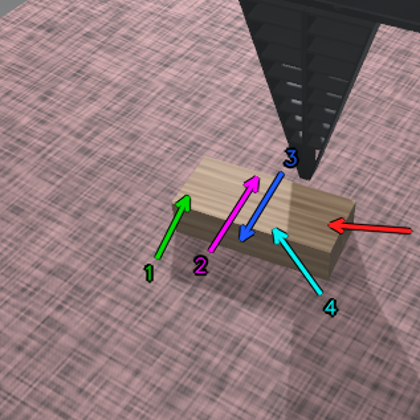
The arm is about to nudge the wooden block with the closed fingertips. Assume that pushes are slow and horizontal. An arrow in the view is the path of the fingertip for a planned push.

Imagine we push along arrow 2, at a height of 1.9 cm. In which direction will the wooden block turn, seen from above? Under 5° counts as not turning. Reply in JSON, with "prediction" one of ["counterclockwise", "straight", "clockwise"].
{"prediction": "clockwise"}

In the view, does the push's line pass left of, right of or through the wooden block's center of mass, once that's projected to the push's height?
Left of it

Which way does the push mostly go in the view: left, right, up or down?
up

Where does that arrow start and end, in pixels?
From (210, 250) to (256, 178)
